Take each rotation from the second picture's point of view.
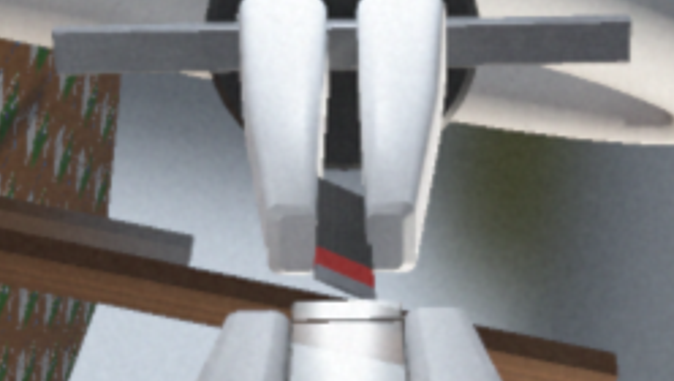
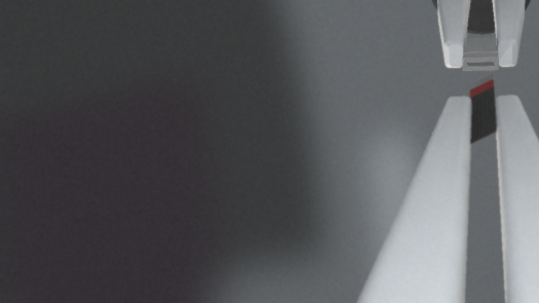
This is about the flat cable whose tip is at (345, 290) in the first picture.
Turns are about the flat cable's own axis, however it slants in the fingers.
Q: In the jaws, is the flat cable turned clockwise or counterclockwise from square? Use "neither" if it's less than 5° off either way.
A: counterclockwise
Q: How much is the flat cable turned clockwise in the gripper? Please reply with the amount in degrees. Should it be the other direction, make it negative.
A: -26
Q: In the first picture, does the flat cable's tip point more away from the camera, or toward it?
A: toward
